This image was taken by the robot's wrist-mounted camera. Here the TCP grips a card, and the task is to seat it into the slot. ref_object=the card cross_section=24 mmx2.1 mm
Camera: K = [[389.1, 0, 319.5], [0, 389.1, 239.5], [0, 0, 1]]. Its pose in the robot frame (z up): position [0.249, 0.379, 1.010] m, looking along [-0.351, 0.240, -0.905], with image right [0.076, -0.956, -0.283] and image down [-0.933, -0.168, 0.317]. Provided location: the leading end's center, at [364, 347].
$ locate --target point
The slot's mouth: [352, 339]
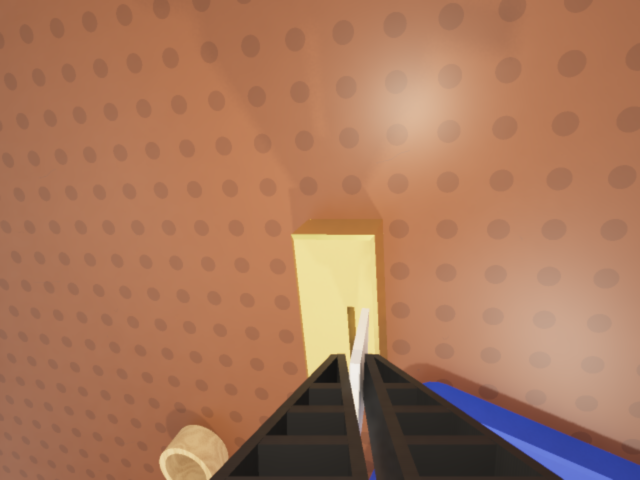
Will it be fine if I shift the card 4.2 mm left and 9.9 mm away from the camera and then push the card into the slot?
Not yet. Swing the card's tail end 4° left and 9° away from the camera, pivoting on its leading end. Twist it 3° counterclockwise, as seen from its tail end. Then make that move, and push it straight in.
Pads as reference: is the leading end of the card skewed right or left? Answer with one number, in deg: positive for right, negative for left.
11
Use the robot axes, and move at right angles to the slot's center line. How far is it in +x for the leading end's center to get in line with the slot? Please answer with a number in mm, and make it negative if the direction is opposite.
-9.0
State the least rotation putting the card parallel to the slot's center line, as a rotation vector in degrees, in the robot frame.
[-5, -8, 0]
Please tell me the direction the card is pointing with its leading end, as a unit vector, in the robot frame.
[-0.15, 0.09, -0.99]
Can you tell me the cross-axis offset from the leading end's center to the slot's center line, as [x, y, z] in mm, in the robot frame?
[-9.0, 5.8, 0.0]
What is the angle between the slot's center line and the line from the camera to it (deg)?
35°
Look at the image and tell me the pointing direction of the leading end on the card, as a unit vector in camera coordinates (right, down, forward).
[0.18, -0.19, 0.96]
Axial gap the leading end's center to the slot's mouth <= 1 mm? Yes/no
no
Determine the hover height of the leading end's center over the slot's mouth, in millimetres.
15.8 mm
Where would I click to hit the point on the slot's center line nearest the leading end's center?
[341, 367]
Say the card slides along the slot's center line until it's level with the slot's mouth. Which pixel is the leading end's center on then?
[373, 319]
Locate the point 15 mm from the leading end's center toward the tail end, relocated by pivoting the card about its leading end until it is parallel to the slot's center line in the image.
[353, 380]
